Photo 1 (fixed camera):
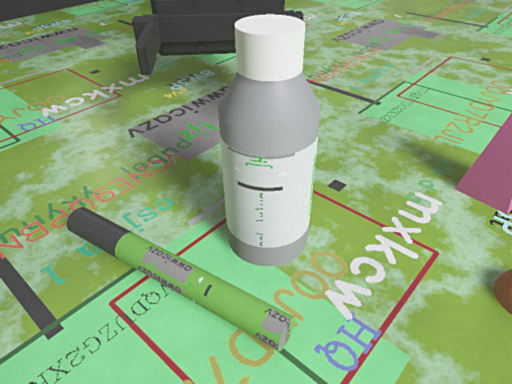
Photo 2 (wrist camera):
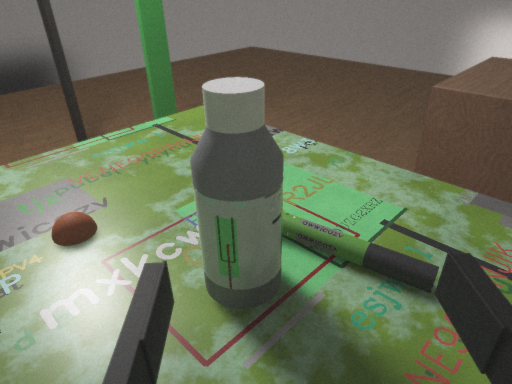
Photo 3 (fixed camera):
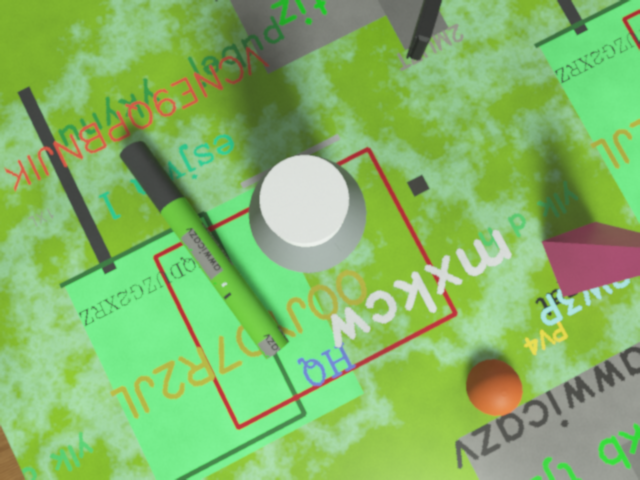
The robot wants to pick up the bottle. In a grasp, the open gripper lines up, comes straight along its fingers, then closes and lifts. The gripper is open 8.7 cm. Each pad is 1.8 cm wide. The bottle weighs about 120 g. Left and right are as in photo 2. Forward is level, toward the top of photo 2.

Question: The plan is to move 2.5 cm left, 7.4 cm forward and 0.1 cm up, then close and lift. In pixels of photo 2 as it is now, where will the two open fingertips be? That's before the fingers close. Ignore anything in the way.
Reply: [150, 173] and [326, 168]

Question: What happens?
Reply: It's held firmly, and lifts cleanly.
